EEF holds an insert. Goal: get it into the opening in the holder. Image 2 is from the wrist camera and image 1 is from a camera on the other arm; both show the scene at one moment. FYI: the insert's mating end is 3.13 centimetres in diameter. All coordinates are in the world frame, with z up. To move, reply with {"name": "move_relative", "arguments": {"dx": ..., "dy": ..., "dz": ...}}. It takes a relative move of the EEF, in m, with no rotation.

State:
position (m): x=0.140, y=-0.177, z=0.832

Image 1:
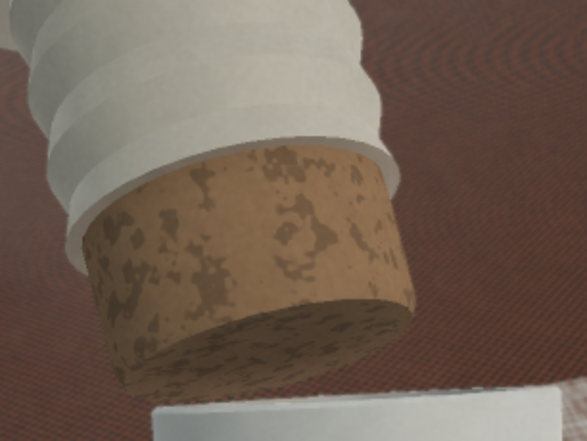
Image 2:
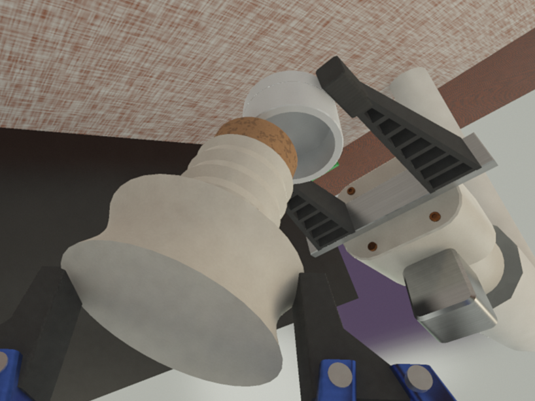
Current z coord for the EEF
0.832
